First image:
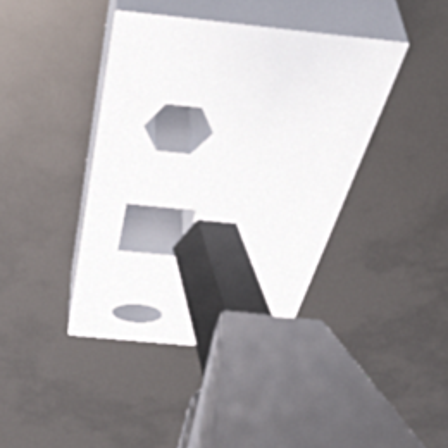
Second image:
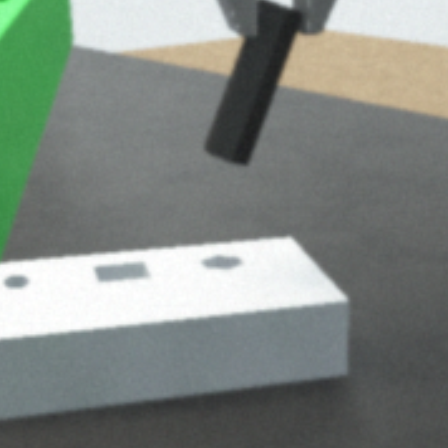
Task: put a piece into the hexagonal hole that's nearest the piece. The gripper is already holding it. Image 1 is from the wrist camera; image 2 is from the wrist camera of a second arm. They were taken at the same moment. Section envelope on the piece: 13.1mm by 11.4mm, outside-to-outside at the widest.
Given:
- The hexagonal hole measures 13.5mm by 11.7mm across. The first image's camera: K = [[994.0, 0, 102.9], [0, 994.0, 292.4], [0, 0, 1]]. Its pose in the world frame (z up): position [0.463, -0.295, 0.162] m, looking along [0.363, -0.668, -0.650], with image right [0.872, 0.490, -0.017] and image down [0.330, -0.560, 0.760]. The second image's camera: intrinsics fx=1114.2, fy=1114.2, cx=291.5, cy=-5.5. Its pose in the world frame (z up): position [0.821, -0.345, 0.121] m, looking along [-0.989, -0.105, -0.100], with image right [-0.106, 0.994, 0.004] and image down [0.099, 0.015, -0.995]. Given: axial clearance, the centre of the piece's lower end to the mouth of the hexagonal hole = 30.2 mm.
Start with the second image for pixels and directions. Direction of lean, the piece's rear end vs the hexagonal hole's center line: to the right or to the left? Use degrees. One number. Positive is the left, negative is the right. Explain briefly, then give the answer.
Tip at (225, 156)
30 mm back along its center line: (265, 50)
If it were straight, that would be at (225, 44)
The difference has a component of 39.8 px to the right
At about 3.81 px/mm, that's 39.8 / 3.81 = 10.4 mm
Its rear end leans asin(10.4 / 30) = 20° that way, so its tip points to the left
Final answer: -20
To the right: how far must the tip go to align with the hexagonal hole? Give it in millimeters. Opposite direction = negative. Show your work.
Tip at (225, 156), hexagonal hole at (222, 262)
Gap along the axis ≈ 30.2 mm
Pushed straight in, it lands at (225, 267)
Its miss has a component of 3.6 px to the right
Scale that way ≈ 3.73 px/mm
Offset = 3.6 / 3.73 = 1.0 mm
Final answer: -1.0
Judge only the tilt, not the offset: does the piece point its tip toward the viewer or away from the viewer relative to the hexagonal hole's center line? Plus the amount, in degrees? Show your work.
If it were straight, the piece would be seen about 76° from end-on
It's seen about 80° from end-on
Its rear end leans 80 - 76 = 4° away from the viewer, so its tip points toward the viewer
Final answer: 4° toward
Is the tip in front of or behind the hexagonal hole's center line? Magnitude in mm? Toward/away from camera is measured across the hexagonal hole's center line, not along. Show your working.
The second image: tip at (225, 156), hexagonal hole at (222, 262)
The first image: tip at (211, 251), hexagonal hole at (178, 129)
Let g be the gap along the axis, d the offset away from the second image's camera, and s the offset to the right in the second image
s ≈ 1.0 mm
In the second image it looks 27.0 mm out along the axis: 0.94 g + 0.33 d = 27.0
In the first image it looks 4.4 mm across the axis (right is positive): -0.9 d + 0.43 s = 4.4
Solving: g = 30.3 mm, d = -4.4 mm
Final answer: 4.4 mm in front
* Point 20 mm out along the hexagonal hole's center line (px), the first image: (182, 205)
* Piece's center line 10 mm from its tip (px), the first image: (220, 280)
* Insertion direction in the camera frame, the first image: [0.02, -0.76, 0.65]
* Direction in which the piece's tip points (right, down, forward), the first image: [-0.05, -0.49, 0.87]
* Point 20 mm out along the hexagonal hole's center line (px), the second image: (221, 190)
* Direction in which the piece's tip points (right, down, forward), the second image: [-0.35, 0.94, 0.01]
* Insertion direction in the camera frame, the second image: [0.00, 0.99, 0.10]
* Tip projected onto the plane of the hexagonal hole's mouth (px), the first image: (202, 132)
